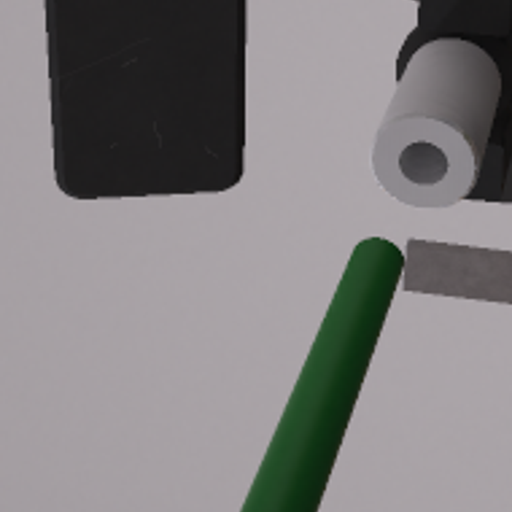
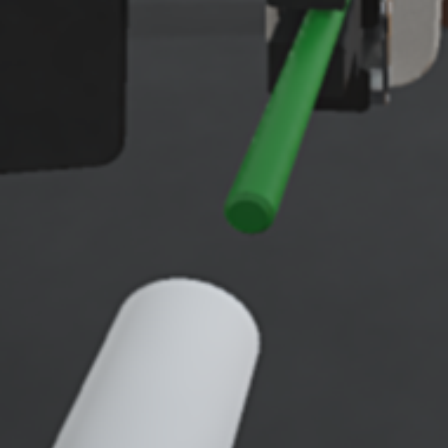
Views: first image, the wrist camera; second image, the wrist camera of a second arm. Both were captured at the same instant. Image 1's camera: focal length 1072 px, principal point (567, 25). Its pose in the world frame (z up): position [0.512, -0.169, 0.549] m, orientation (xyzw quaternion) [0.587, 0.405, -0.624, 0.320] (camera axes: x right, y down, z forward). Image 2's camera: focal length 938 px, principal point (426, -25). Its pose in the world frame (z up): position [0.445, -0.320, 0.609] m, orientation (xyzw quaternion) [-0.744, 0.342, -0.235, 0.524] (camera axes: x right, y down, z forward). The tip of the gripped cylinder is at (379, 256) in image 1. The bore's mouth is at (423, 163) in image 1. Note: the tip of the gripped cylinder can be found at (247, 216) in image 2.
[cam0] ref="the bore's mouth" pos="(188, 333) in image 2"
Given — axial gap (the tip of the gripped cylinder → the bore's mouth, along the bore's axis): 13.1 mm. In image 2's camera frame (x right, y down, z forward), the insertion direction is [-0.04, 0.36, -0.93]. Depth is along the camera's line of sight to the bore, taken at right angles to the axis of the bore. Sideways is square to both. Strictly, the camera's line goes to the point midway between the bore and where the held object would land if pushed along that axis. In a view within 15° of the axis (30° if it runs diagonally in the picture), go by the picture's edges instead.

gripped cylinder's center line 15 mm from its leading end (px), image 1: (331, 378)
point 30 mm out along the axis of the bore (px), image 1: (345, 376)
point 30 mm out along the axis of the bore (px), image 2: (266, 129)
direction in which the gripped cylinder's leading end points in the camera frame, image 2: [-0.06, 0.38, -0.92]
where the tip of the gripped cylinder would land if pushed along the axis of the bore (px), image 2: (210, 321)
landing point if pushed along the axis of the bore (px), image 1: (409, 177)
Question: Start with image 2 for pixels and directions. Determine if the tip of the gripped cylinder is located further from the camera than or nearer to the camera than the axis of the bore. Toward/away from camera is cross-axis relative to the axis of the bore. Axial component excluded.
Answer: nearer
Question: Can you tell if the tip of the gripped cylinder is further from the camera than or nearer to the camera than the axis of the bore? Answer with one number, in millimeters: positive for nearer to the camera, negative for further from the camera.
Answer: 1.8
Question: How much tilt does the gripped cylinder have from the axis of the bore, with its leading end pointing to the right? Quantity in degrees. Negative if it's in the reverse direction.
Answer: -1
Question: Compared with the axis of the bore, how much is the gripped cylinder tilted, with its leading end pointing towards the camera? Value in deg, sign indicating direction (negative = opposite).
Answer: -1
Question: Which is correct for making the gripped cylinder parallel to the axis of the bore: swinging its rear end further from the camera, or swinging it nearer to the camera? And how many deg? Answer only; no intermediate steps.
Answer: 1° further
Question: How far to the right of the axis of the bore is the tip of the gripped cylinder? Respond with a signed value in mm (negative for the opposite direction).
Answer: 1.2
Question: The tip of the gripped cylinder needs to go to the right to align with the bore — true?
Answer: no
